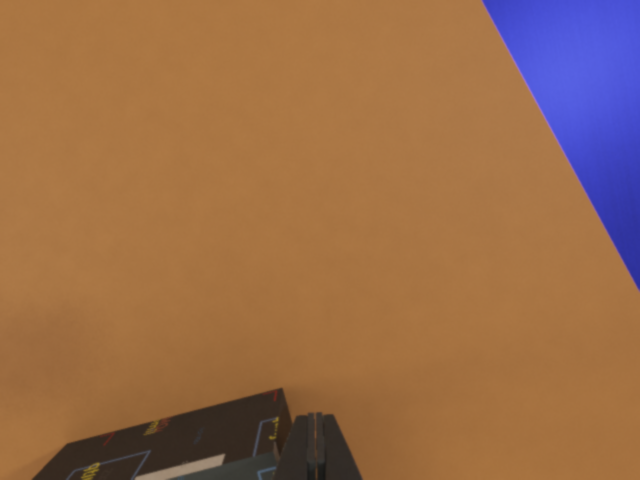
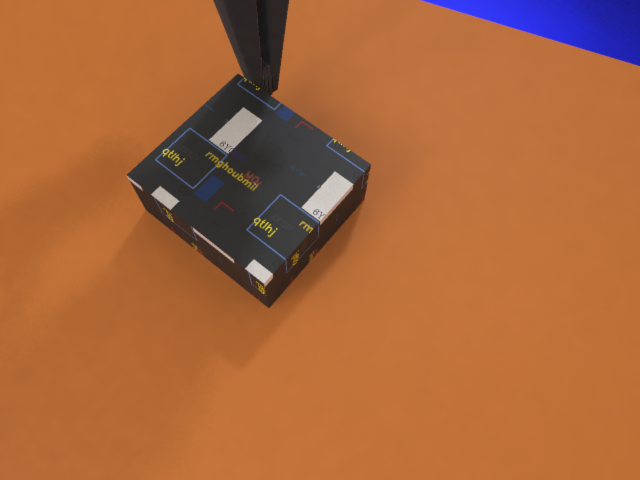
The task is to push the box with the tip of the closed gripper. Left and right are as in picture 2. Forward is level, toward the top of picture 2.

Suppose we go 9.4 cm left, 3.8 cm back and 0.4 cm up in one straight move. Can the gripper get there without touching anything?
No.
